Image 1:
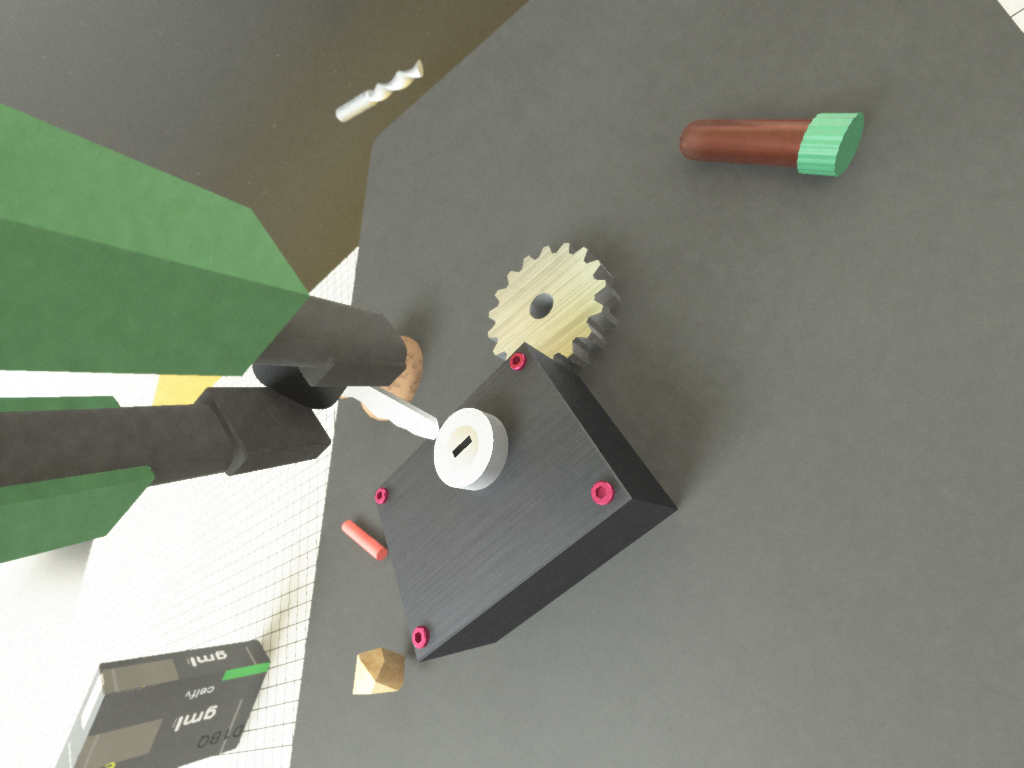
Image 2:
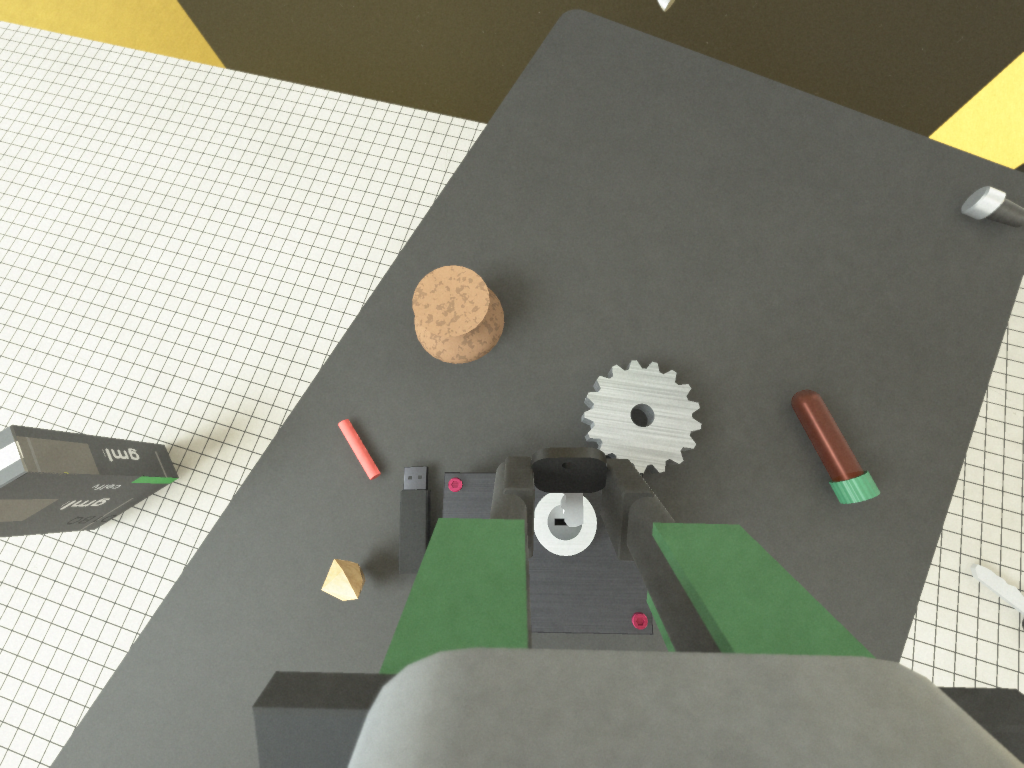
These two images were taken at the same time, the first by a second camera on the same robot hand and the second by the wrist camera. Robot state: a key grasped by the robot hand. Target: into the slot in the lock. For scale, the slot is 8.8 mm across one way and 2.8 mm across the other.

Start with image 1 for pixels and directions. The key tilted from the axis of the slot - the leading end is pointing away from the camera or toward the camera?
toward
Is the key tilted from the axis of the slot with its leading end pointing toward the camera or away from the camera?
toward
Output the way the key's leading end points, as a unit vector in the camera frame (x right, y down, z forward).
[0.77, 0.50, 0.39]
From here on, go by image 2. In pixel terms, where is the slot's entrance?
(564, 522)
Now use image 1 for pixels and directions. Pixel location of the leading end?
(436, 434)
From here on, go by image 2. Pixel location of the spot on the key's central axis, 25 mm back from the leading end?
(570, 494)
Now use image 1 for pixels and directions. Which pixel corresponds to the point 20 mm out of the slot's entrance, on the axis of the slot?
(415, 434)
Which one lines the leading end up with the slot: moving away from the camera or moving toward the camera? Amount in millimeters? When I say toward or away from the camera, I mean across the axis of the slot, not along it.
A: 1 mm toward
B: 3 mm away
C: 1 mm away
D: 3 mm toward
C
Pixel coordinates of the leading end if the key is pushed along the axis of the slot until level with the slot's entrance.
(465, 442)
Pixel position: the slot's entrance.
(462, 446)
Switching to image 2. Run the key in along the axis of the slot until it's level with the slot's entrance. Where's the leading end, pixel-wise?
(569, 521)
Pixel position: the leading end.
(572, 523)
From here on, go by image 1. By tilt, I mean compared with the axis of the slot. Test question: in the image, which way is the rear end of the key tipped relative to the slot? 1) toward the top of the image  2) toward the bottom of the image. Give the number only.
1
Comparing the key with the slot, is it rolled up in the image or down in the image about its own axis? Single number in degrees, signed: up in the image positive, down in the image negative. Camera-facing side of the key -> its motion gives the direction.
-1
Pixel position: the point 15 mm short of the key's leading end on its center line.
(393, 411)
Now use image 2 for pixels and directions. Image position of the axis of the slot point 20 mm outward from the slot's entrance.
(568, 525)
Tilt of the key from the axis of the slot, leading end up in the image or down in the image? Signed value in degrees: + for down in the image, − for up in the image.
26
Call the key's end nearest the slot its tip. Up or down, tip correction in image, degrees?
Up 26°
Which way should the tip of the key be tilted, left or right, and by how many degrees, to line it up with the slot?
Left, 5 degrees
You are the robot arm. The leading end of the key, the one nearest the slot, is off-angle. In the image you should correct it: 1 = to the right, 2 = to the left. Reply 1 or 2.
2
